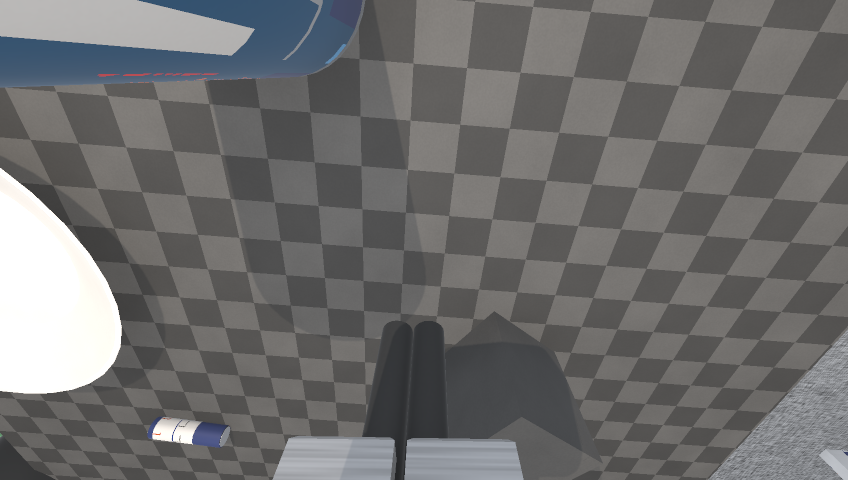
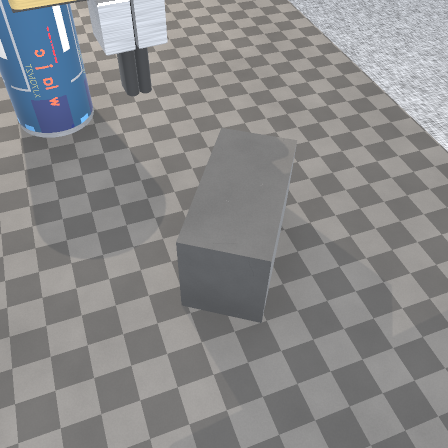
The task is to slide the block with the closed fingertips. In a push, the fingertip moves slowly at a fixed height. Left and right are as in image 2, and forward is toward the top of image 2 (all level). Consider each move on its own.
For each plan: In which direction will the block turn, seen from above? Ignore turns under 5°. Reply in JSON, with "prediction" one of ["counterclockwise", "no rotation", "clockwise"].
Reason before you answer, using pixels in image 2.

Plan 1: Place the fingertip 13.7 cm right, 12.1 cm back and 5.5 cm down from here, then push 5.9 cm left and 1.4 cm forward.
Center of mass: (240, 221)
Path: (346, 281) to (250, 261)
Looking along the push, its line passes 2.1 cm left of the center of mass.
Pushing on the left turns it clockwise.
Answer: {"prediction": "clockwise"}

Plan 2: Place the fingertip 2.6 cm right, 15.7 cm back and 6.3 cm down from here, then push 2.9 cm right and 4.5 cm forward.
Center of mass: (240, 221)
Path: (161, 338) to (213, 273)
Looking along the push, its line passes 0.1 cm right of the center of mass.
That leaves almost no lever to turn it.
Answer: {"prediction": "no rotation"}

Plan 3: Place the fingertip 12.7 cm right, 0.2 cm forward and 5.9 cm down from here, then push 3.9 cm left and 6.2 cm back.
Center of mass: (240, 221)
Path: (305, 155) to (260, 211)
The line of the push goes through the center of mass.
That leaves almost no lever to turn it.
Answer: {"prediction": "no rotation"}
